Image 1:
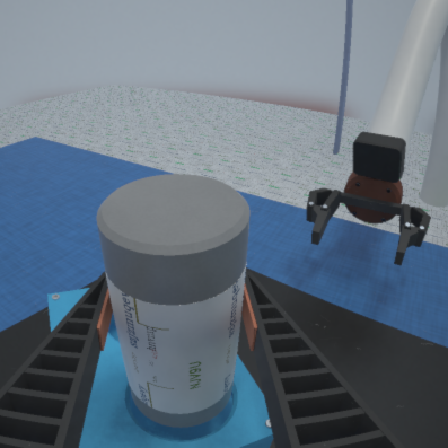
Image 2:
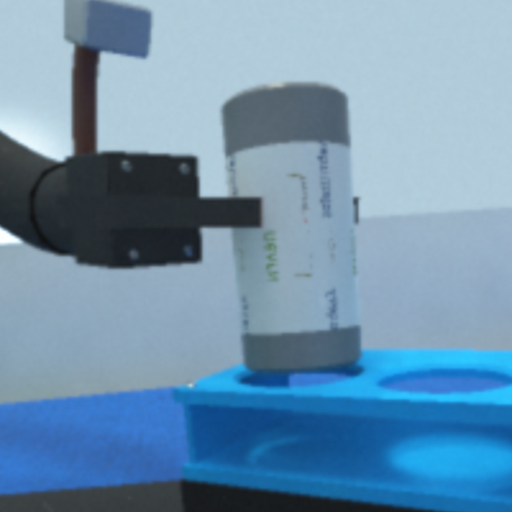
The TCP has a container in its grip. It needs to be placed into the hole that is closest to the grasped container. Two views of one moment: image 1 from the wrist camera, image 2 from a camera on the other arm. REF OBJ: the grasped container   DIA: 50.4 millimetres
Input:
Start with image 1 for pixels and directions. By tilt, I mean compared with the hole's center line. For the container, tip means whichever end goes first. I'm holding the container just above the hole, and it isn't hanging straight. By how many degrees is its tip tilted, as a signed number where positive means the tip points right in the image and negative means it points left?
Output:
2°

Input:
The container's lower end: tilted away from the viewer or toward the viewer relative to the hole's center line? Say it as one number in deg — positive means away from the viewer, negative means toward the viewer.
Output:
3

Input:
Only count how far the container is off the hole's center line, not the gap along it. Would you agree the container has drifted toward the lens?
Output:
No

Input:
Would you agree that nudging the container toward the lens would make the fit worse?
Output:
No
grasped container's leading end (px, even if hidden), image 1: (181, 386)
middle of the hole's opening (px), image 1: (181, 394)
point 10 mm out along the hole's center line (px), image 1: (181, 383)
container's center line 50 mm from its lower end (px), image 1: (178, 321)
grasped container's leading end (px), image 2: (302, 365)
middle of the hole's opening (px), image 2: (298, 372)
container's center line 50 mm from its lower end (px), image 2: (294, 244)
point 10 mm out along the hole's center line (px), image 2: (297, 349)
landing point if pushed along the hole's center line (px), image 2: (303, 373)
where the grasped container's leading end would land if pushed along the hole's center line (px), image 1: (181, 390)
